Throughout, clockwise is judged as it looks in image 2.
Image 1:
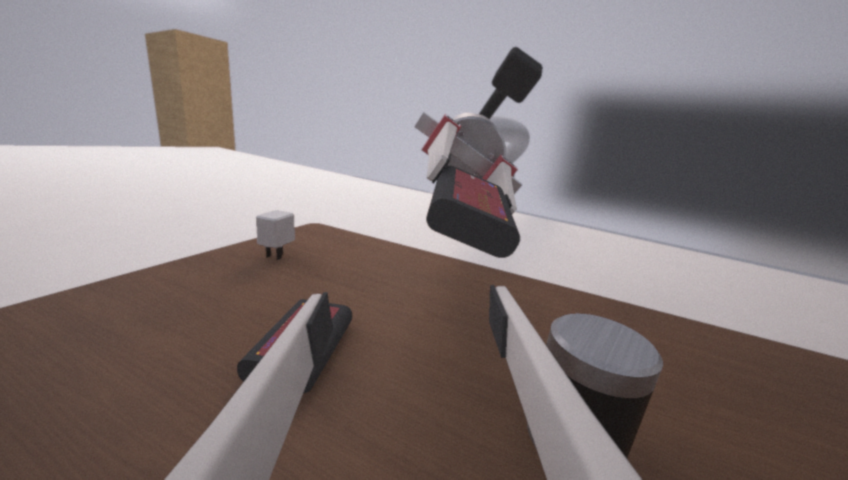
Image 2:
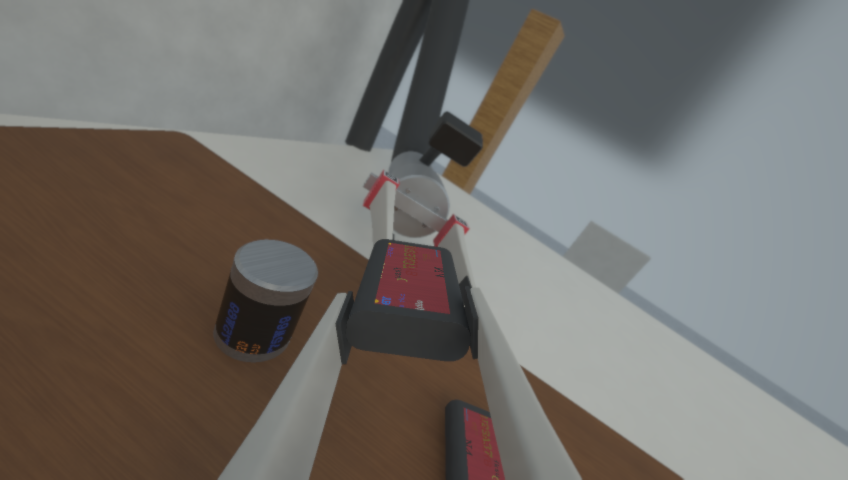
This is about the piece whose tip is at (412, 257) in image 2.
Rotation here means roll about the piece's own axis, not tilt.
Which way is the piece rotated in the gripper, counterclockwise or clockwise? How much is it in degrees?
12.0 degrees clockwise
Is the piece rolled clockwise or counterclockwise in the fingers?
Clockwise
